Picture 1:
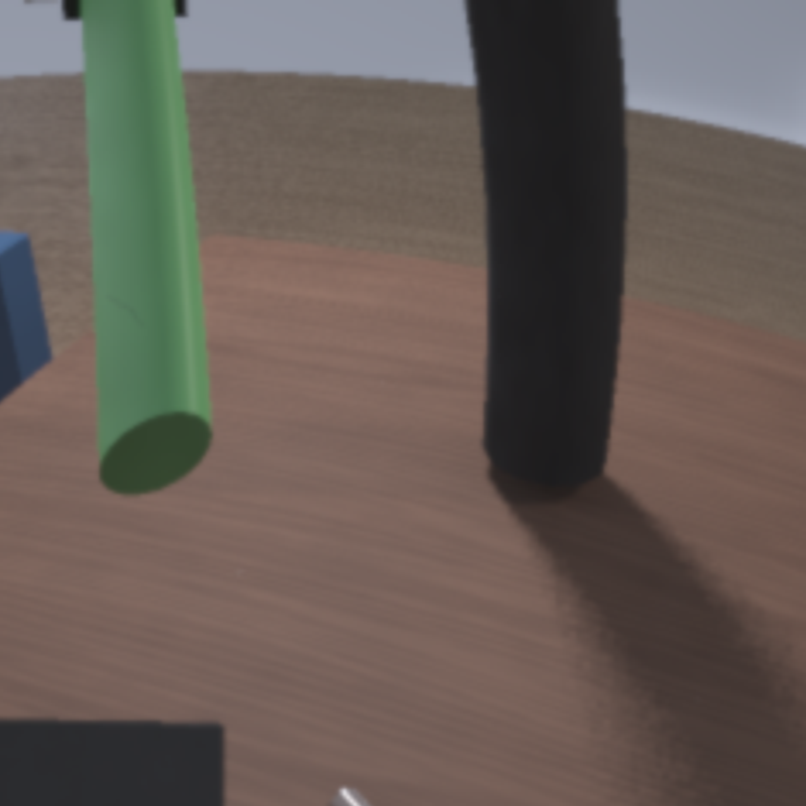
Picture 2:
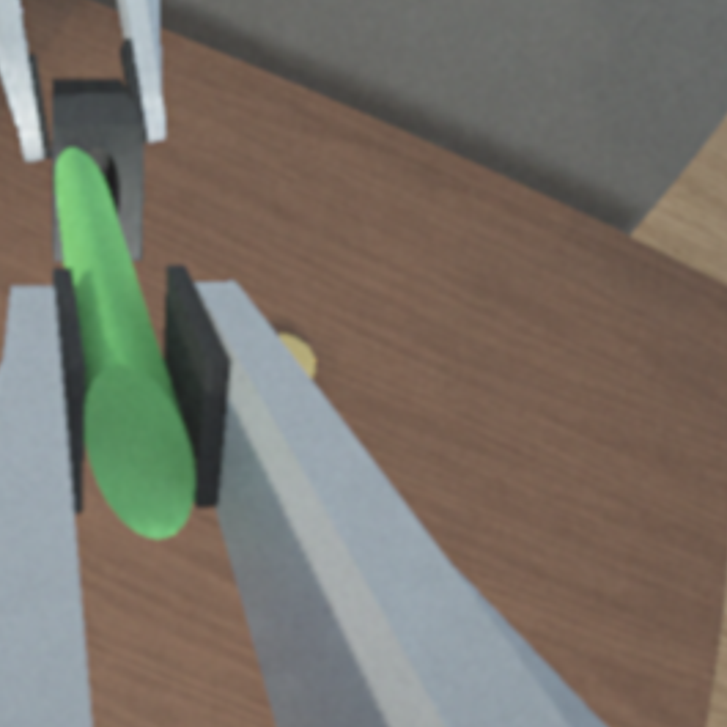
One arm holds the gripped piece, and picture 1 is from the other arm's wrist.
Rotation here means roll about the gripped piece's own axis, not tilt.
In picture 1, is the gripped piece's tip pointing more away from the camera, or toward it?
toward
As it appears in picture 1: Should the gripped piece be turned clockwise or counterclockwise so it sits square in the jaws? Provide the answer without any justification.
counterclockwise
